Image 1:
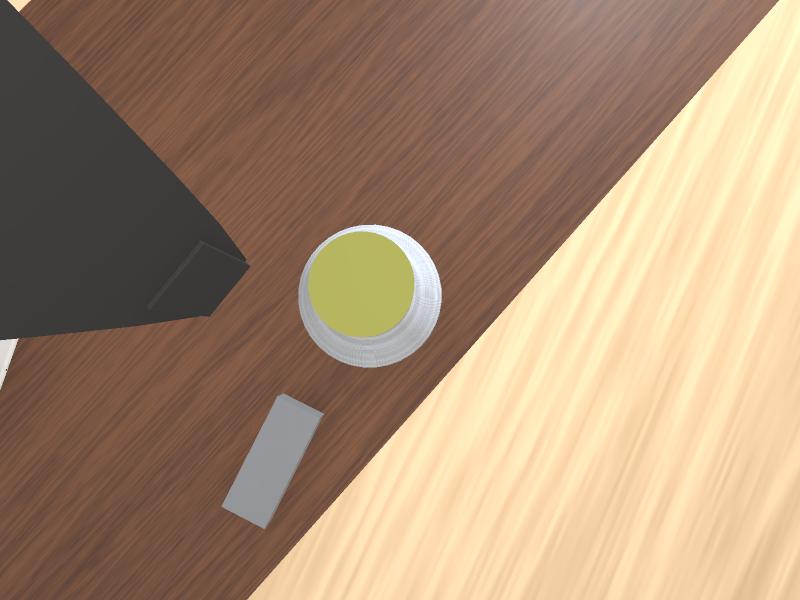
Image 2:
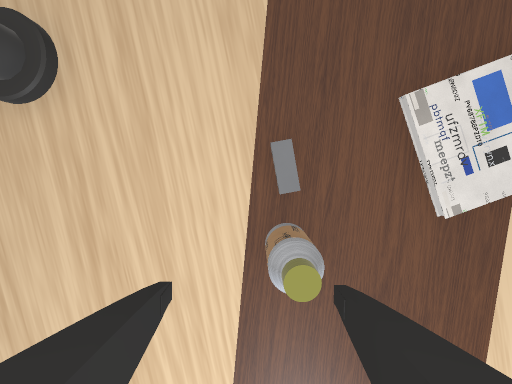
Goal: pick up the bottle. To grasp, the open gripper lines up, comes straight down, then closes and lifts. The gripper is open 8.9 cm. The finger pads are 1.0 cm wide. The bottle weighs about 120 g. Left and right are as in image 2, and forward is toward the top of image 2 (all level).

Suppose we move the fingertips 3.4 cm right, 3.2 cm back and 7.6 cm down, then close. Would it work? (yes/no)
no
